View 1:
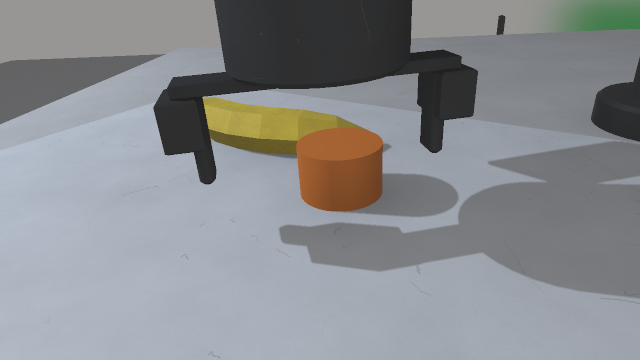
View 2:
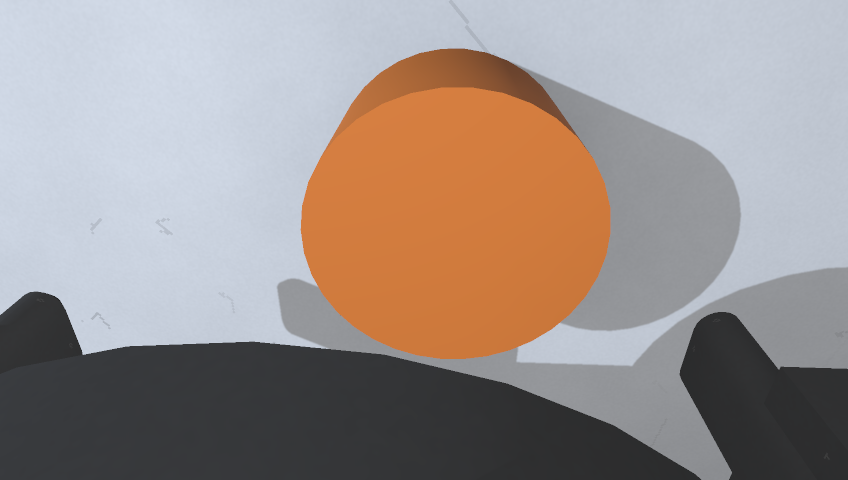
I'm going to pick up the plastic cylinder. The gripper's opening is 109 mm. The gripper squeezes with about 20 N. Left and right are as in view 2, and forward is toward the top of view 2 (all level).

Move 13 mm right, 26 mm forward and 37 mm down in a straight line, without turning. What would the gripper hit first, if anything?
The table
